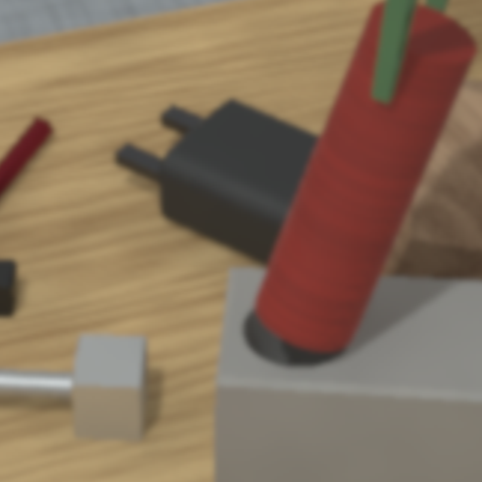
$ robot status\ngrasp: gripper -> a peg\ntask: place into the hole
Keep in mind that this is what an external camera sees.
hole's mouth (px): [298, 330]
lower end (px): [304, 317]
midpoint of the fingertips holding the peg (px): [405, 64]
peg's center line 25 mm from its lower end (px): [338, 235]
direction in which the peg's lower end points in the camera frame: [-0.31, 0.78, 0.54]
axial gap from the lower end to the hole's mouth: 6.7 mm
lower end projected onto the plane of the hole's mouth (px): [304, 337]
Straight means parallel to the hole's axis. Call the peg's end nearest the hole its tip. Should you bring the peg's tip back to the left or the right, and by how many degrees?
The right, 17.4°
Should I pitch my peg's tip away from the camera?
Yes.
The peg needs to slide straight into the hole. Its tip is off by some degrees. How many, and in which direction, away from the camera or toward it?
8.2 degrees, toward the camera.
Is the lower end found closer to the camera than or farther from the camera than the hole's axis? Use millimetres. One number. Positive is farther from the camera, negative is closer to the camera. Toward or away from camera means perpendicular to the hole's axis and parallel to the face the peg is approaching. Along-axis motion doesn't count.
-2.8
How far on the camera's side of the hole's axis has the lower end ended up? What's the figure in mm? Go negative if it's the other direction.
+2.8
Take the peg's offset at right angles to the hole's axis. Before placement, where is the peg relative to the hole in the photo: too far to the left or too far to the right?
It's too far to the right.
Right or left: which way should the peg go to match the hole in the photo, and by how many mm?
Left, 1.5 mm
